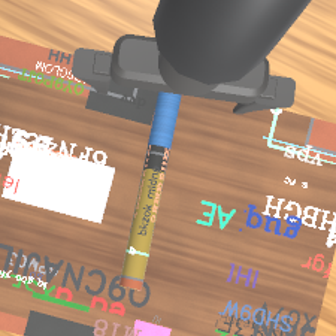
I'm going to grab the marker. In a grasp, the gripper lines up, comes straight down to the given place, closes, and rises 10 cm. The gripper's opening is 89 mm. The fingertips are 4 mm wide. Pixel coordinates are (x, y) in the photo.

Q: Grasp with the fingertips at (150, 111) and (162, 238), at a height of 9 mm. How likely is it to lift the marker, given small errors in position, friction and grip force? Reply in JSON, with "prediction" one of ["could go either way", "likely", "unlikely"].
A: {"prediction": "could go either way"}
